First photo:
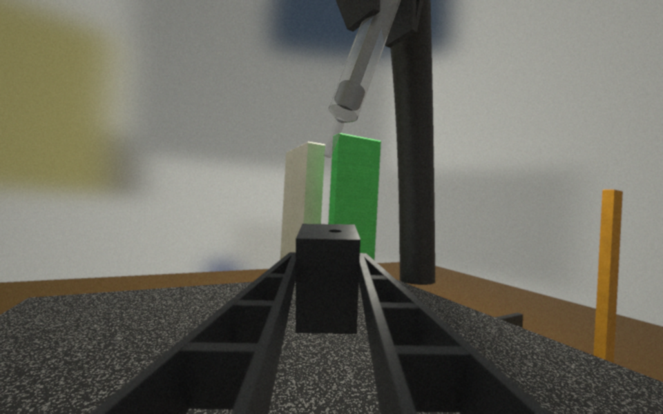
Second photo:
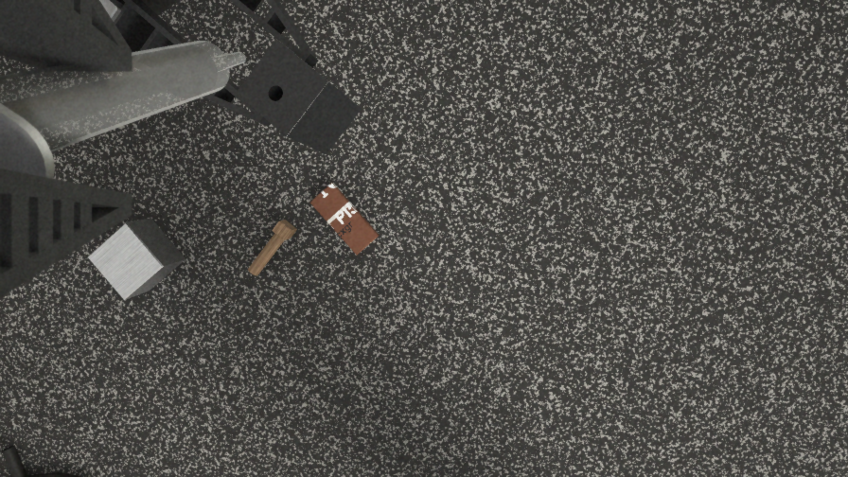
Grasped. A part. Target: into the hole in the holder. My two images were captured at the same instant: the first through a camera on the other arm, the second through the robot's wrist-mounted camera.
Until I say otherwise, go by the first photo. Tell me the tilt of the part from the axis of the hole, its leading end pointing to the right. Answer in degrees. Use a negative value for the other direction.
-18

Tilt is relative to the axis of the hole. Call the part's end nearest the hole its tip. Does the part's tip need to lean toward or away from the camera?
It needs to lean away from the camera.

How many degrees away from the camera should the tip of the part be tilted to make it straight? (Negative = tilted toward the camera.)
18°

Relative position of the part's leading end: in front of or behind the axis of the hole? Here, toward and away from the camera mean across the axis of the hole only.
Behind
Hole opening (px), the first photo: (335, 231)
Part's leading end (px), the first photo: (327, 156)
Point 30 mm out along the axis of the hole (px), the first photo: (337, 152)
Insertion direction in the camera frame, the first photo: [-0.02, 0.99, 0.16]
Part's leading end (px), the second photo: (240, 57)
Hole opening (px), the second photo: (275, 93)
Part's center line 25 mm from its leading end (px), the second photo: (190, 71)
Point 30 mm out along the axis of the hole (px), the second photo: (224, 62)
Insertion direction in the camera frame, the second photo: [0.18, 0.00, 0.98]
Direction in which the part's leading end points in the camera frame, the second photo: [0.14, -0.43, 0.89]
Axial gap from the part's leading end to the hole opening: 28.5 mm
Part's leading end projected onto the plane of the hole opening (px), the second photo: (286, 87)
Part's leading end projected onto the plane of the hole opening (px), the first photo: (325, 229)
